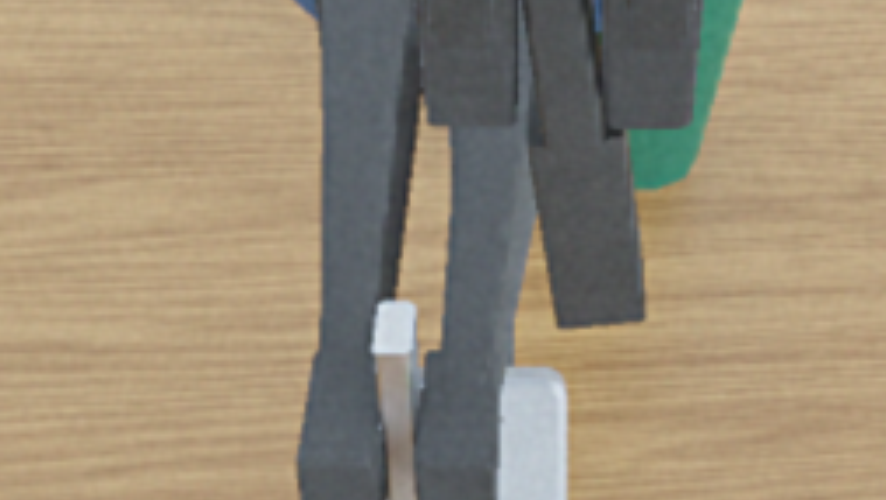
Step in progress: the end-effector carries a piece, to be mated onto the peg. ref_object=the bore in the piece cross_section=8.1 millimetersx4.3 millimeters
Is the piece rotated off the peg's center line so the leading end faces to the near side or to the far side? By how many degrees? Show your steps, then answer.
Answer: If it were straight, the piece would be seen about 50° from end-on
It's seen about 56° from end-on
Its back end leans 56 - 50 = 6° to the far side, so its leading end points to the near side
Answer: Near side, 6°
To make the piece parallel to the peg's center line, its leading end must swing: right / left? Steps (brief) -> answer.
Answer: Leading end at (601, 291)
30 mm back along its center line: (560, 7)
If it were straight, that would be at (607, 22)
The difference has a component of 45.3 px left
At about 11.61 px/mm, that's 45.3 / 11.61 = 3.9 mm
Its back end leans asin(3.9 / 30) = 7° that way, so its leading end points right
Answer: Left
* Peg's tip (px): (394, 327)
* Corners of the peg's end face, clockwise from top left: (379, 302), (415, 302), (410, 353), (372, 353)
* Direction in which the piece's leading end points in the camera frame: [0.14, 0.83, 0.55]
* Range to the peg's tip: 16.7 cm
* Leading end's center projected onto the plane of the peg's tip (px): (600, 323)
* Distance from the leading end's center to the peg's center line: 20.1 mm
